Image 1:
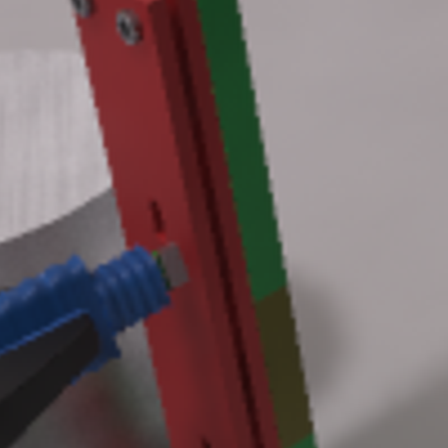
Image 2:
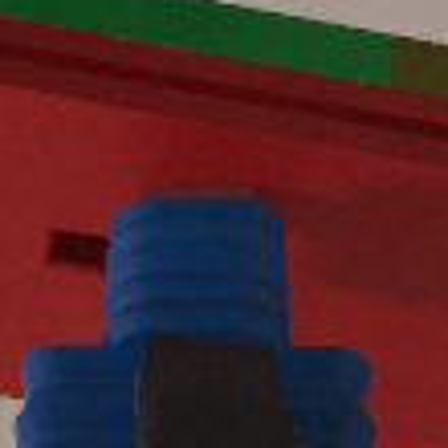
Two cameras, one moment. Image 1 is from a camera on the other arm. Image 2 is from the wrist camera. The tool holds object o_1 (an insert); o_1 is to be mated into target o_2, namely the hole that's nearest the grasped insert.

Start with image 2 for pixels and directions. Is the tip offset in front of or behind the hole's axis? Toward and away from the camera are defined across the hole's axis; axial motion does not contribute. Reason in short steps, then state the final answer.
Image 2: tip at [197, 197], hole at [106, 257]
Image 1: tip at [181, 260], hole at [157, 220]
Let g be the gap along the axis, d the offset away from image 2's camera, and s the offset to the right in image 2
s ≈ 5.0 mm
In image 2 it looks -4.7 mm out along the axis: 0.61 g + 0.79 d - 0.03 s = -4.7
In image 1 it looks -0.4 mm out along the axis: 0.93 g + 0.31 d + 0.21 s = -0.4
Solving: g = 0.5 mm, d = -6.1 mm
Final answer: In front

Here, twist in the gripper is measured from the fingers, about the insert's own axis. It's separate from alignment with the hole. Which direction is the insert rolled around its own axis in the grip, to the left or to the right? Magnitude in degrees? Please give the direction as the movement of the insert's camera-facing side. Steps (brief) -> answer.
Across its tip, its midline runs from [144, 197] to [251, 197]
Square in the fingers, that would run from [144, 190] to [250, 204]
So it's rolled about 9° to the left
Final answer: 9° left

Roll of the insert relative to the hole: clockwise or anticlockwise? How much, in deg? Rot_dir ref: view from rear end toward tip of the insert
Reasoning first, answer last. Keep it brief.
Across its tip, its midline runs from [144, 197] to [251, 197]
Matched to the hole, that would run from [144, 190] to [250, 204]
So it's rolled about 9° anticlockwise
Final answer: 9° anticlockwise

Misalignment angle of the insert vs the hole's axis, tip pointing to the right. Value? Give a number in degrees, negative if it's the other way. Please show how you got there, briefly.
Tip at [197, 197]
10 mm back along its center line: [196, 317]
If it were straight, that would be at [184, 299]
The difference has a component of 14.7 px to the right
At about 17.77 px/mm, that's 14.7 / 17.77 = 0.8 mm
Its rear end leans asin(0.8 / 10) = 5° that way, so its tip points to the left
Final answer: -5

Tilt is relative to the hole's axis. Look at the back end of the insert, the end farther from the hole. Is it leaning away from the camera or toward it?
Away

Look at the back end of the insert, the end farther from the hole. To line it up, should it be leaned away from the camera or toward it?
Toward it
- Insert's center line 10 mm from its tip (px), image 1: [125, 290]
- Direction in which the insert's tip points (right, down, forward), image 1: [0.78, -0.39, 0.48]
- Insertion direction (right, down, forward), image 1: [0.71, -0.35, 0.61]
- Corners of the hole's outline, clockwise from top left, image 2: [54, 232], [164, 252], [158, 282], [49, 262]
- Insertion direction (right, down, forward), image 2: [0.09, -0.62, 0.78]
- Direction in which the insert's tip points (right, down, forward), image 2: [0.03, -0.72, 0.70]
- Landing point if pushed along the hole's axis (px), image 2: [198, 193]
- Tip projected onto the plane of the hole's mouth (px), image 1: [183, 259]

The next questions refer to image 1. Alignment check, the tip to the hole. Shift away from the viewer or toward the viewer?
Away

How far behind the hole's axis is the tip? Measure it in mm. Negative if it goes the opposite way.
-2.1
